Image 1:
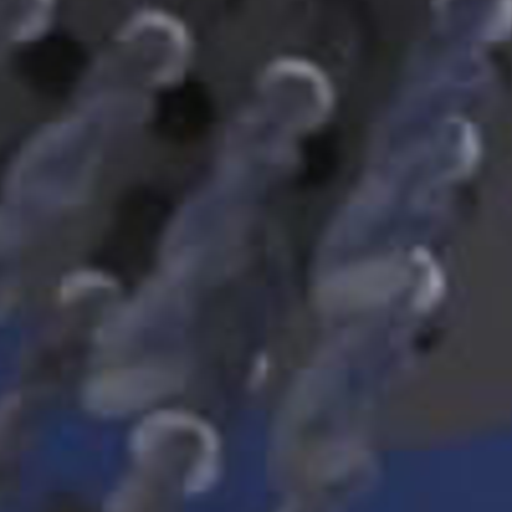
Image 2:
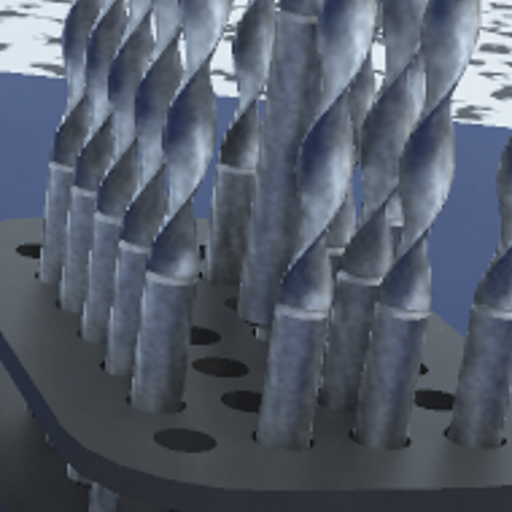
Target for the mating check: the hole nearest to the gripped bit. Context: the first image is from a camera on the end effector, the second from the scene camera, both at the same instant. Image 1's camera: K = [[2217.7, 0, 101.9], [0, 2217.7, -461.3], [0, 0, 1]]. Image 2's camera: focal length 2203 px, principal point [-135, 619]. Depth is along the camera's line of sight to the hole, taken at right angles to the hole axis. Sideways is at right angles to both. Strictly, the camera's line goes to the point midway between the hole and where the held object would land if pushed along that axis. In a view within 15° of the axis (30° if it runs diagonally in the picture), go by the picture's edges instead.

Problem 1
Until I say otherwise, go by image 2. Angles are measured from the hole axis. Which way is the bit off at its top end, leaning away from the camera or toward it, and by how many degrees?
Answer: Toward the camera, 3°
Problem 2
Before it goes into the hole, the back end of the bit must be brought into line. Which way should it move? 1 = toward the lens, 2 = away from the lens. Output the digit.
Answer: 2
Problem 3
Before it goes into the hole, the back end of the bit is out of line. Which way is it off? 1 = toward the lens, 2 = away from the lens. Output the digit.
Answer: 1
